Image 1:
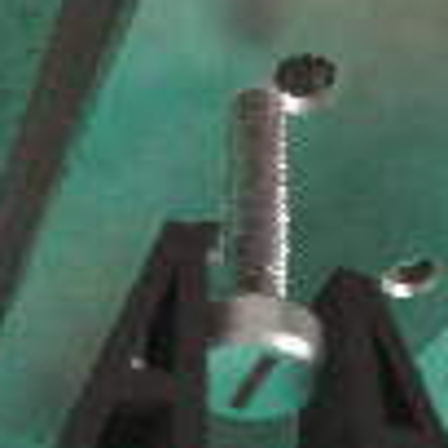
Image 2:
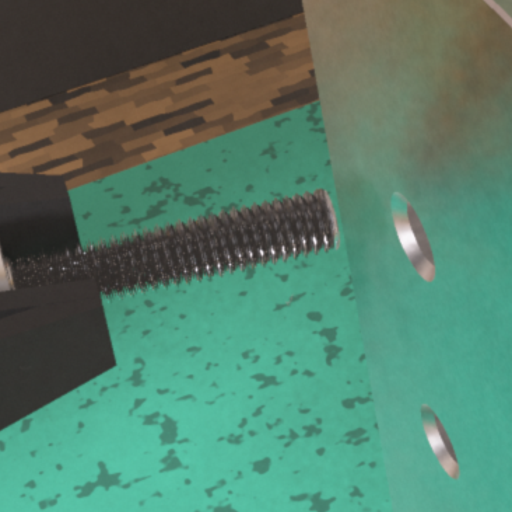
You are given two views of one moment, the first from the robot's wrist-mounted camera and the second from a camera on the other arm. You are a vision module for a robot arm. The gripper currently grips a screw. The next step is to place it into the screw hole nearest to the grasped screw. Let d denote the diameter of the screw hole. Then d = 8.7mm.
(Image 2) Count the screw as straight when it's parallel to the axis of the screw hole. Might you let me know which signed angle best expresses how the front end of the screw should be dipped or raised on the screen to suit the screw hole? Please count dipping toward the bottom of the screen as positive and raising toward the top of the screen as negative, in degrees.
-8°
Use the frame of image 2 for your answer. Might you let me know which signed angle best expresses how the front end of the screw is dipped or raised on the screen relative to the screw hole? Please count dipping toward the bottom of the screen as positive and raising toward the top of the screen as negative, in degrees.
+8°
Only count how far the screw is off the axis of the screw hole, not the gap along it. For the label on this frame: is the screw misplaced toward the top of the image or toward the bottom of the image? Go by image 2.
Top
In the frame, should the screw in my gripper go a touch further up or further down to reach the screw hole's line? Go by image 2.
down
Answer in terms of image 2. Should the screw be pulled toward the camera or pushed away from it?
pulled
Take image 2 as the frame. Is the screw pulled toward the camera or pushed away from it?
pushed
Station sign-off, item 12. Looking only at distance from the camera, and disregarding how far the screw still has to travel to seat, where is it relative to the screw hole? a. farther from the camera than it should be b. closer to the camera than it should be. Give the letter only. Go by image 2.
a
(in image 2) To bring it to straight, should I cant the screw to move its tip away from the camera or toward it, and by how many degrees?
Tip away from the camera, 2°
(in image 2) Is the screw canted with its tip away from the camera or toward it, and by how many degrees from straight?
Tip toward the camera, 2°
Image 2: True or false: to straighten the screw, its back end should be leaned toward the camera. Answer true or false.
true
